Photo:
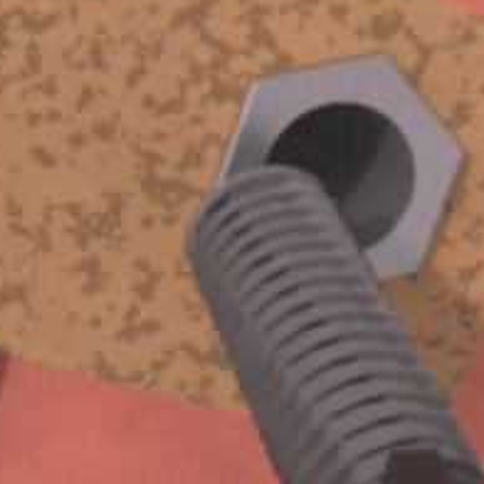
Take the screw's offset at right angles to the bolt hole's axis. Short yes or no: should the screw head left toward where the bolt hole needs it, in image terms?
No
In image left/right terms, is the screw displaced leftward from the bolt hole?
Yes
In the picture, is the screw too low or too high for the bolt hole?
It's too low in the picture.
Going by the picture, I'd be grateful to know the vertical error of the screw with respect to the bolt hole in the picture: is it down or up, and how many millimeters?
Down, 2.2 mm
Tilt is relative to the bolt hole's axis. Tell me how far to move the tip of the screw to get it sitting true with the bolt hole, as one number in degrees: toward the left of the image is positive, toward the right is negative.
-3.8°
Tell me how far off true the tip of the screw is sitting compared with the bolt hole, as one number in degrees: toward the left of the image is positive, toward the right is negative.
3.8°
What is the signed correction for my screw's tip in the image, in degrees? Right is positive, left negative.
3.8°
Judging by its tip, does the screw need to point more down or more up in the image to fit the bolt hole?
down
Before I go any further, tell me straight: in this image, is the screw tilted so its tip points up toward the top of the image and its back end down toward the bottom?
Yes
